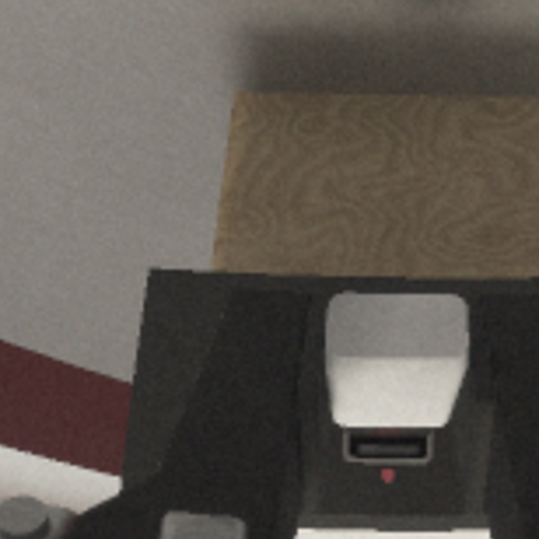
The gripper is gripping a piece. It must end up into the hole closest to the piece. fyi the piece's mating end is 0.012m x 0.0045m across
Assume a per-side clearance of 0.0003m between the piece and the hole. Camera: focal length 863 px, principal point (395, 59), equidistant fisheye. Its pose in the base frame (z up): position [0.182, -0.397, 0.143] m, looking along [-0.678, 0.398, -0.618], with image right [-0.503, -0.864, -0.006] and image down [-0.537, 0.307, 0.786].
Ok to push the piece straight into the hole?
Yes. It's lined up and straight, so guide it straight in.
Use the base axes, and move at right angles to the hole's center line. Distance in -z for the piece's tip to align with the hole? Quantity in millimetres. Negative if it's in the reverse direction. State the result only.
0
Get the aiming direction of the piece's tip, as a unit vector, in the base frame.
[-0.85, 0.53, 0.00]
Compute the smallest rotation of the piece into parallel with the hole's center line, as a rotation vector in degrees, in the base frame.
[0, 0, 0]
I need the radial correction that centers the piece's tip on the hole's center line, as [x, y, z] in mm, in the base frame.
[-0.1, -0.1, 0.1]
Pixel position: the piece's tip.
(388, 421)
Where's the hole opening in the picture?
(388, 443)
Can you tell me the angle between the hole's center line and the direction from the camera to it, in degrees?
13°
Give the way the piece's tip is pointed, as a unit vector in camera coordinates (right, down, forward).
[-0.03, 0.62, 0.79]
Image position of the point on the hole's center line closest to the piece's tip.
(389, 422)
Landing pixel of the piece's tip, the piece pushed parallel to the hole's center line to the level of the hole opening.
(387, 442)
